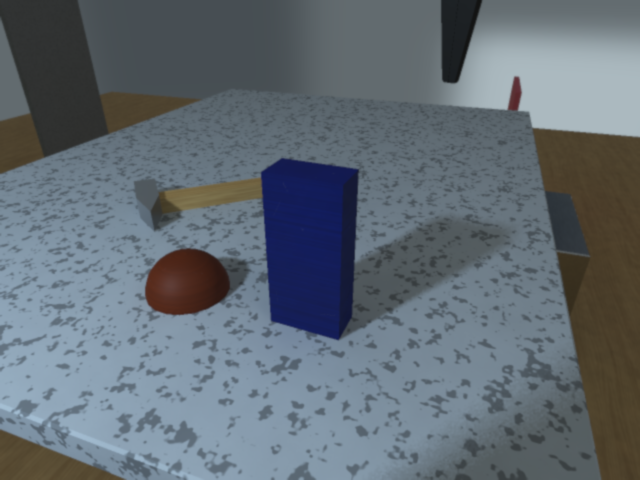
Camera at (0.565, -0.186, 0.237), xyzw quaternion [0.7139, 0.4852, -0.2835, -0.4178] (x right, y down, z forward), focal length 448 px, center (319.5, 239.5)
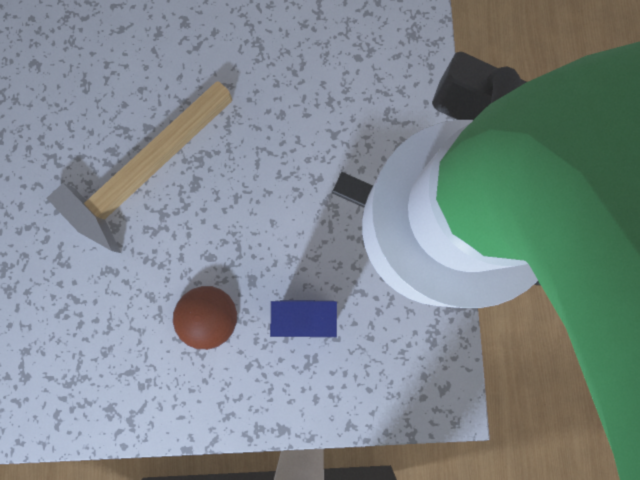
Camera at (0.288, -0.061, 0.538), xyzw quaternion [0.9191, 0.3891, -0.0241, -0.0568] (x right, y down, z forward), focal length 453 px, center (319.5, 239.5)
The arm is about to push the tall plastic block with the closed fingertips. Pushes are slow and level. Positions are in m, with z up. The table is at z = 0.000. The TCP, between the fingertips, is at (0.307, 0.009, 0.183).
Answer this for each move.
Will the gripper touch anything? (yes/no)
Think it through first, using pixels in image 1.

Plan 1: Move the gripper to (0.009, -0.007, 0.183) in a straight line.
Path of the gripper's tip: (449, 82) to (288, 40)
Height above the table: 0.183 m to 0.183 m
Nothing is in the way.
Answer: no
